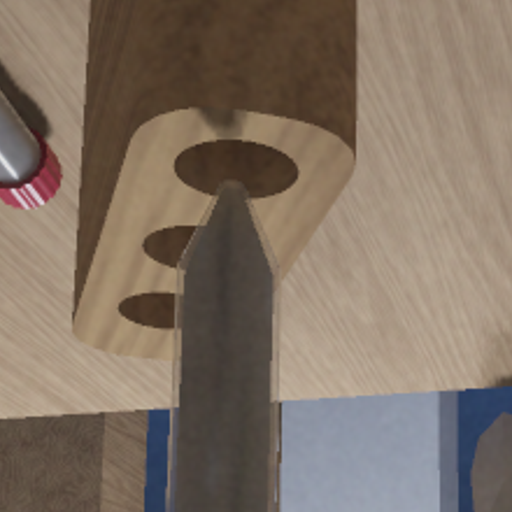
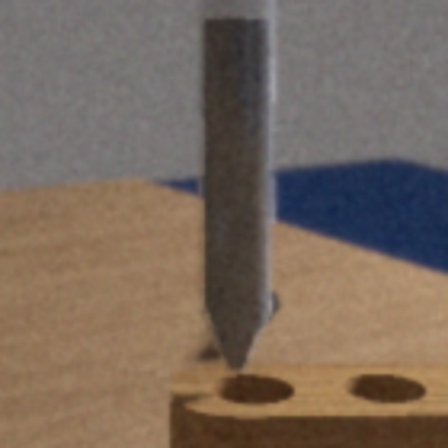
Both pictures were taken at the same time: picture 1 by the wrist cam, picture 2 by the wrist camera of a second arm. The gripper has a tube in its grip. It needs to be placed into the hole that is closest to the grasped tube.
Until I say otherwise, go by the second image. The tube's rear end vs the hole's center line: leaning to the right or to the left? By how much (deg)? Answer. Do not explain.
2° left
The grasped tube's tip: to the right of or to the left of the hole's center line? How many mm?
2.9 mm left
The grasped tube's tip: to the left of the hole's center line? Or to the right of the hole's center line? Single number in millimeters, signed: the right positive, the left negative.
-2.9
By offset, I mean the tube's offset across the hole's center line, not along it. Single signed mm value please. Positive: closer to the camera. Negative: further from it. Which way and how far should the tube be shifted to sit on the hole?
-1.5
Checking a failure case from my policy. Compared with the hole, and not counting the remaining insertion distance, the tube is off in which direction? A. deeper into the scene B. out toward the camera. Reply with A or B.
B
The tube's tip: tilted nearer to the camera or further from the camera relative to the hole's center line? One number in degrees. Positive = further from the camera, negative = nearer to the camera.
+1
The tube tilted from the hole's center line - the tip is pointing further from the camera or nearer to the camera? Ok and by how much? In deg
1° further
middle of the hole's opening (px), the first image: (236, 170)
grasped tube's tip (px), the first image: (232, 186)
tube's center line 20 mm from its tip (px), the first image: (227, 343)
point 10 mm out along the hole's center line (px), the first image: (234, 247)
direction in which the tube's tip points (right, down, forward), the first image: [0.00, -0.97, 0.25]
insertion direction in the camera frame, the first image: [0.00, -0.98, 0.22]
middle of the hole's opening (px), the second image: (251, 389)
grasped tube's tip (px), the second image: (235, 371)
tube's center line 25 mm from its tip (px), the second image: (236, 229)
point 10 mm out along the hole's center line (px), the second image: (254, 334)
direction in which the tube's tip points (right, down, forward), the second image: [-0.02, 0.93, 0.37]
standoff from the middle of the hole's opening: 3.8 mm
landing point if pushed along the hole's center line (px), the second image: (234, 391)
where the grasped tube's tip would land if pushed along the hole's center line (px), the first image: (233, 157)
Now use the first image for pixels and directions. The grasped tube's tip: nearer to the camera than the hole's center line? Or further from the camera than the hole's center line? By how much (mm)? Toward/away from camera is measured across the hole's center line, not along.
3.3 mm nearer
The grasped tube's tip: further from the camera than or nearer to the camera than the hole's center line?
nearer
